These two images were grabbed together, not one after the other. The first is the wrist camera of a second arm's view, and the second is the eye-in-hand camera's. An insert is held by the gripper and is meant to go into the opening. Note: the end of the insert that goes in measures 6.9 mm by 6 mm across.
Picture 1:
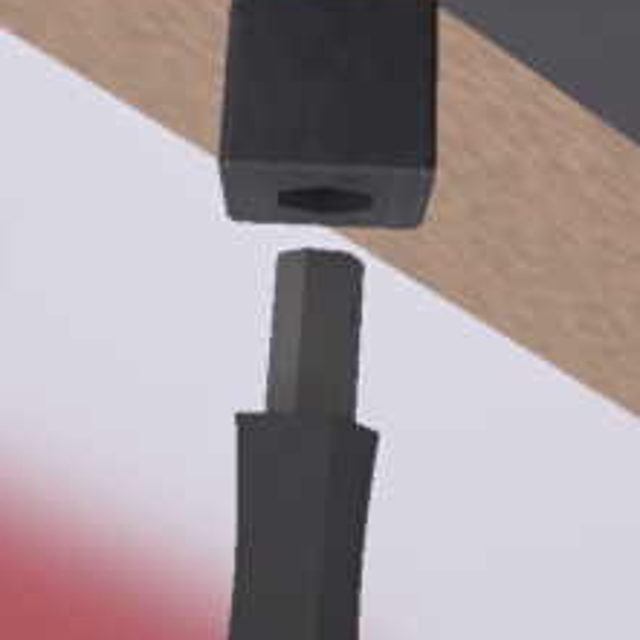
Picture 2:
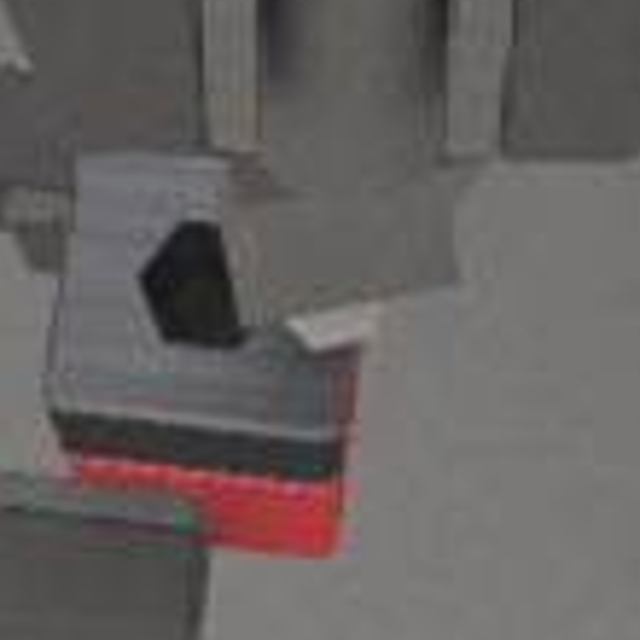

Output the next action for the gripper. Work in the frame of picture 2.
Turn the insert 19.1° clockwise, as seen from its rear end. Shift the insert 6.6 mm to the left and 0.9 mm toward the top of the picture. Then guide it straight in.
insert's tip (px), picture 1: (321, 256)
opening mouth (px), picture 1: (325, 200)
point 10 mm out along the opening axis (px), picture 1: (318, 340)
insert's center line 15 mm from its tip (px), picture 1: (307, 464)
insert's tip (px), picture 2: (332, 290)
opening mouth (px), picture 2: (209, 285)
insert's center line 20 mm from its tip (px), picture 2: (340, 192)
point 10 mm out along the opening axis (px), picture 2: (203, 235)
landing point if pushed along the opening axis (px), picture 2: (331, 302)
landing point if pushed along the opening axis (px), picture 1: (322, 222)
